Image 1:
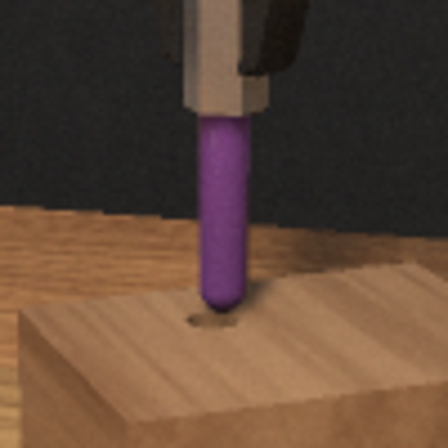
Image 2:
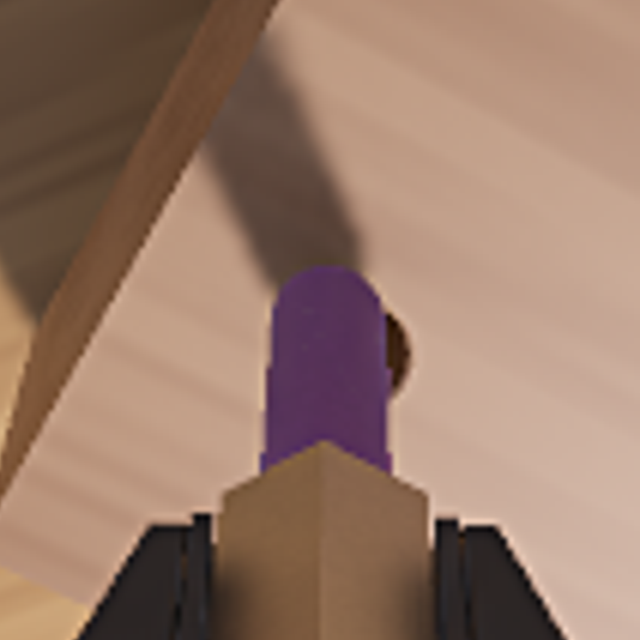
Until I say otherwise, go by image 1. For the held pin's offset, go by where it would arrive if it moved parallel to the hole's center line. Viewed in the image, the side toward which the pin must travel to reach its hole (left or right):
Left
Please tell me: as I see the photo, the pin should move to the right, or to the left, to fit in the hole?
To the left
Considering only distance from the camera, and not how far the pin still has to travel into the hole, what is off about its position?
It is too far from the camera
